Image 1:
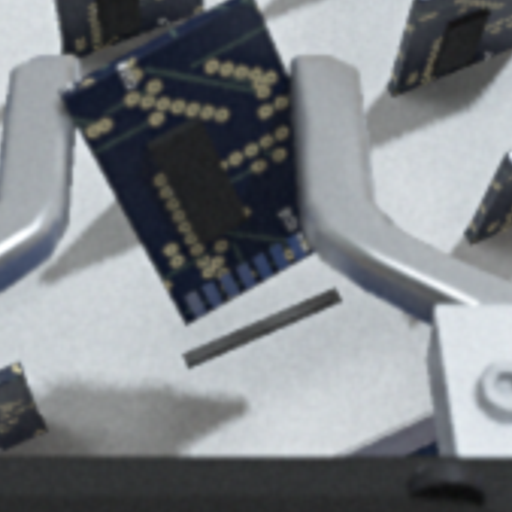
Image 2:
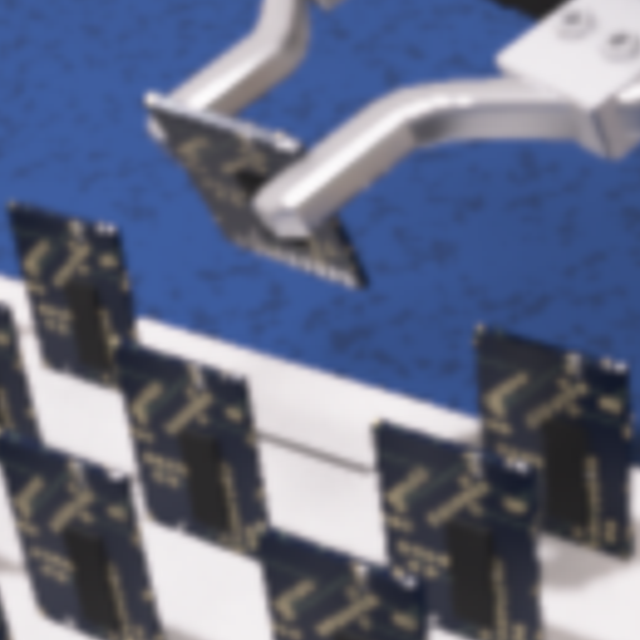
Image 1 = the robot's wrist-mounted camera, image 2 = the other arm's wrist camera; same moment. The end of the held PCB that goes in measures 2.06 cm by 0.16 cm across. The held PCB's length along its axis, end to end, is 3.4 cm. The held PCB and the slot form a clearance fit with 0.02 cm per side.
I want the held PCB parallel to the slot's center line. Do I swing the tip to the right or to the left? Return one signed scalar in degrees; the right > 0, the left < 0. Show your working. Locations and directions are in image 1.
Tip at (269, 274)
30 mm back along its center line: (170, 71)
If it were straight, that would be at (286, 174)
The difference has a component of 112.9 px to the left
At about 10.81 px/mm, that's 112.9 / 10.81 = 10.4 mm
Its tail end leans asin(10.4 / 30) = 20° that way, so its tip points to the right
Final answer: -20

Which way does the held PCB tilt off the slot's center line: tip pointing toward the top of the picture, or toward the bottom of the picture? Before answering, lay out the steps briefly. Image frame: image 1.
Tip at (269, 274)
30 mm back along its center line: (170, 71)
If it were straight, that would be at (286, 174)
The difference has a component of 121.5 px toward the top of the picture
At about 10.3 px/mm, that's 121.5 / 10.3 = 11.8 mm
Its tail end leans asin(11.8 / 30) = 23° that way, so its tip points toward the bottom of the picture
Final answer: Down

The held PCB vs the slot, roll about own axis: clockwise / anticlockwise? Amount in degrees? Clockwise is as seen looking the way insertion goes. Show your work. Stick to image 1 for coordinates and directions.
Across its tip, its midline runs from (184, 322) to (353, 226)
Matched to the slot, that would run from (183, 320) to (354, 228)
So it's rolled about 2° anticlockwise
Final answer: Anticlockwise, 2 degrees

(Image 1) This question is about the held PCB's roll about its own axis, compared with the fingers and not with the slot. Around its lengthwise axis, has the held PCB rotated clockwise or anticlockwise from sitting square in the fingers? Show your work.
Across its tip, its midline runs from (184, 322) to (353, 226)
Square in the fingers, that would run from (178, 296) to (362, 250)
So it's rolled about 20° anticlockwise
Final answer: Anticlockwise
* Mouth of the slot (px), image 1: (263, 327)
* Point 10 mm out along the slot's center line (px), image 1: (267, 305)
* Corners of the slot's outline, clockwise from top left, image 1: (181, 354), (335, 286), (342, 301), (188, 370)
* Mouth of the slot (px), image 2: (309, 451)
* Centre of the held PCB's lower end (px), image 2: (298, 262)
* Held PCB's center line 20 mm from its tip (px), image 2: (255, 182)
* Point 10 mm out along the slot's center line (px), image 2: (300, 390)
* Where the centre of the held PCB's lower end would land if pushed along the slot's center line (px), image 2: (324, 448)
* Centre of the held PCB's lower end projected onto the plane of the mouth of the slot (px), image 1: (257, 344)

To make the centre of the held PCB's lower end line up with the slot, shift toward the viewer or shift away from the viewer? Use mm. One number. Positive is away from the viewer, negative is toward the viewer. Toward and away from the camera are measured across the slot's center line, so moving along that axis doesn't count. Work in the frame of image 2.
-0.2

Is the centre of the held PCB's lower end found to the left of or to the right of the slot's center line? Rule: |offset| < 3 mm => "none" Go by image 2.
none

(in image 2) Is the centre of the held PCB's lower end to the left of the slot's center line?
No

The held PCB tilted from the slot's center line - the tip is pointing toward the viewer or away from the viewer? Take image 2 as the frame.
Away
